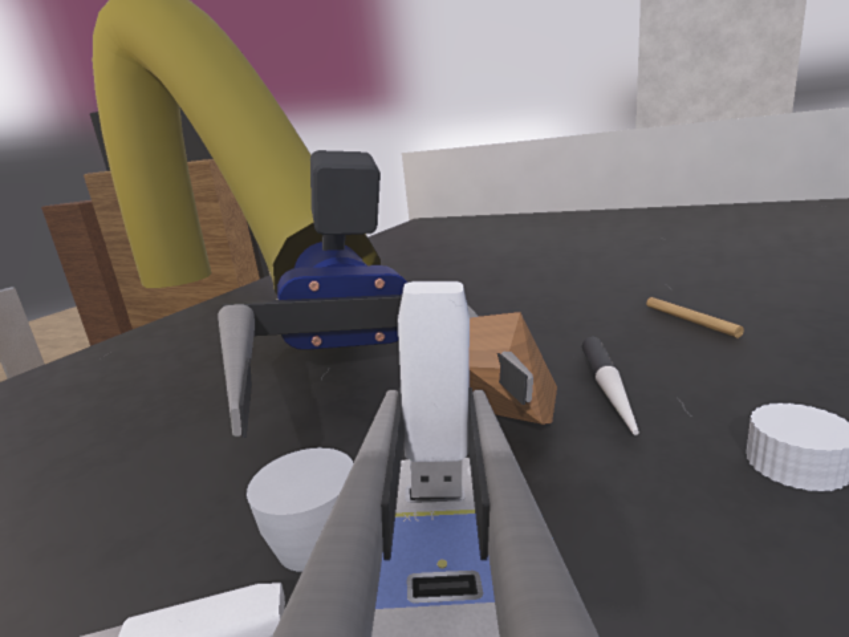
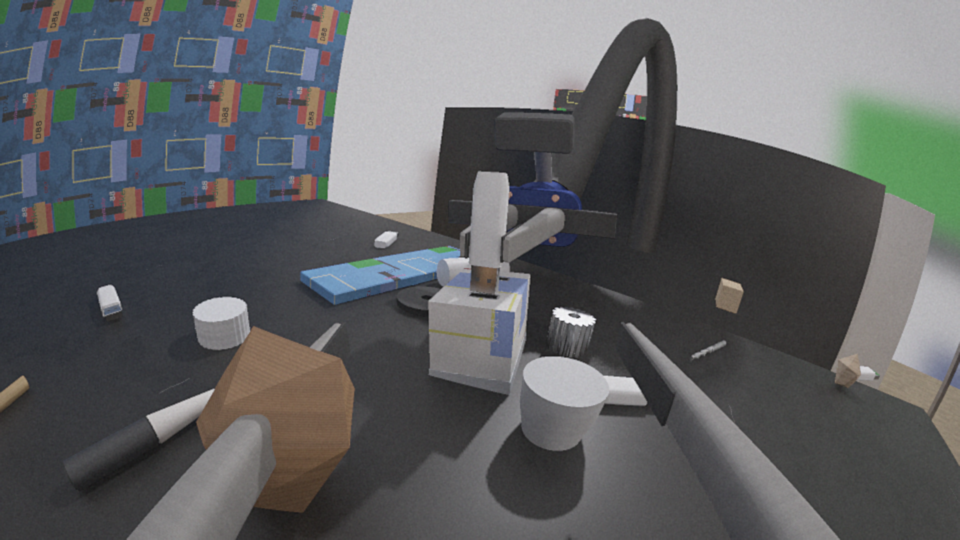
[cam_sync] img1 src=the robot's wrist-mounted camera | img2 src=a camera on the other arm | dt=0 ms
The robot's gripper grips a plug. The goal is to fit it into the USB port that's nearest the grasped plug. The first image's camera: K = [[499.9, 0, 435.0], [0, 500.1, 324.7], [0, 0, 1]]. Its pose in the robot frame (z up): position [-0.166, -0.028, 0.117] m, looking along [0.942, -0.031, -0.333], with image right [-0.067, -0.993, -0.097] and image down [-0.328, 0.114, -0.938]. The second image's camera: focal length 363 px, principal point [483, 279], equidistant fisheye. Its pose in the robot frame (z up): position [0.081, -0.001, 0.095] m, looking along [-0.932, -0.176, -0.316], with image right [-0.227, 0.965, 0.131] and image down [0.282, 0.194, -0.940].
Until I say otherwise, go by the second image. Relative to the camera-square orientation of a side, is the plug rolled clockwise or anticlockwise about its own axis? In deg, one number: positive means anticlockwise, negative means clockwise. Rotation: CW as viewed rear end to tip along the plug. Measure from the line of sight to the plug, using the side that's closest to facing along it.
-16
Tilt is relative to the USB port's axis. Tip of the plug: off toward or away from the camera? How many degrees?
Toward, 4°
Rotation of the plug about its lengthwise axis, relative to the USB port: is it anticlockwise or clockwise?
Clockwise
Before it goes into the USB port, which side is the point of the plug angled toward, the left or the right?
It's angled toward the left.
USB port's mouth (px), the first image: [434, 492]
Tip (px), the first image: [436, 491]
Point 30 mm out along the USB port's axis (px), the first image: [434, 380]
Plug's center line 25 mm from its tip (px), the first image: [435, 402]
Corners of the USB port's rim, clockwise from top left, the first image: [409, 487], [459, 485], [461, 498], [409, 500]
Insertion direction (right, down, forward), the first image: [0.00, 0.94, 0.33]
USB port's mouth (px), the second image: [483, 295]
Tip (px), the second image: [483, 291]
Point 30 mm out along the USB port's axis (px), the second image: [486, 227]
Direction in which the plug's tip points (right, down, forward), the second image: [-0.07, 0.97, 0.23]
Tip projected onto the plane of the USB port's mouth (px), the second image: [483, 294]
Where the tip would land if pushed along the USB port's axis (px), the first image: [436, 496]
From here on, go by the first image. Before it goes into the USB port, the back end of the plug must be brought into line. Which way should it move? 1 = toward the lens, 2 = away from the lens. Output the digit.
2
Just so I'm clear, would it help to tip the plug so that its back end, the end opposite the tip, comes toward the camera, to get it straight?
No
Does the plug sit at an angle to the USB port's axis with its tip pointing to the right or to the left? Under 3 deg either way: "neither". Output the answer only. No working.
neither
